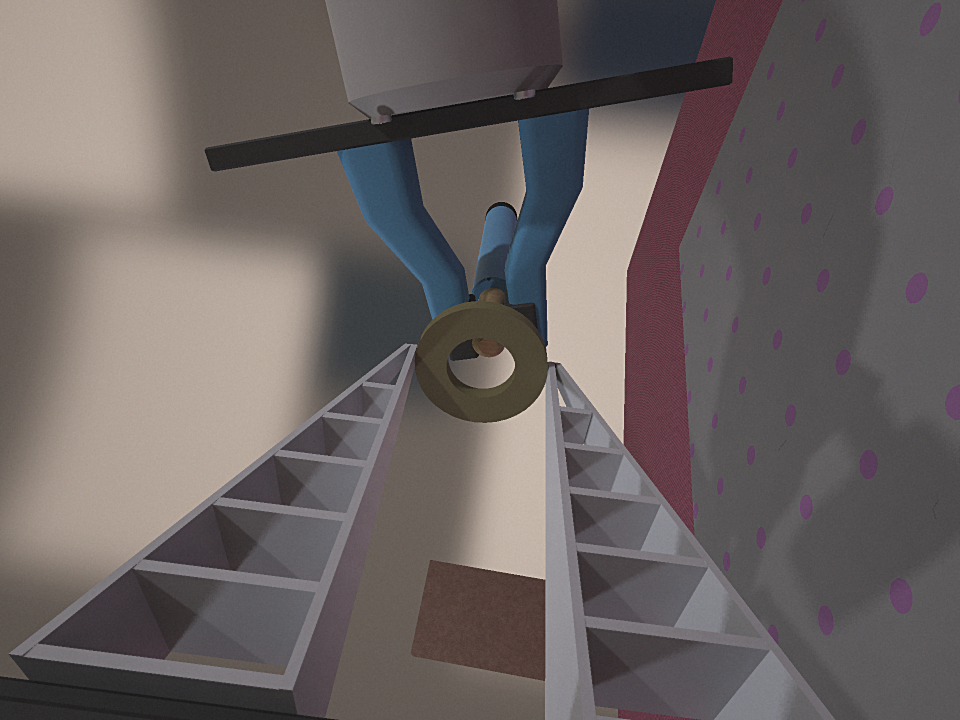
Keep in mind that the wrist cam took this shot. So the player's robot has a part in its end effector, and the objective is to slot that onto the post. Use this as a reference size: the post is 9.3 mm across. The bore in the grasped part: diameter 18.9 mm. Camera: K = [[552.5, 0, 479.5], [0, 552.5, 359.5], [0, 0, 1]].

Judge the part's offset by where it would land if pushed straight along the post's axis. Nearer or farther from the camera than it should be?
farther
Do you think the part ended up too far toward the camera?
No
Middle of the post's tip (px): (488, 346)
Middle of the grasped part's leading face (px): (481, 360)
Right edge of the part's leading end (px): (546, 367)
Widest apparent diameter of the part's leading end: 130 px
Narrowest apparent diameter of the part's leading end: 111 px
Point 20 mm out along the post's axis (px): (484, 385)
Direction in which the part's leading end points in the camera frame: [0.07, -0.50, 0.86]
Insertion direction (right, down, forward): [0.06, -0.50, 0.86]
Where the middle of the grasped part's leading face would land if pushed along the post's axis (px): (482, 359)
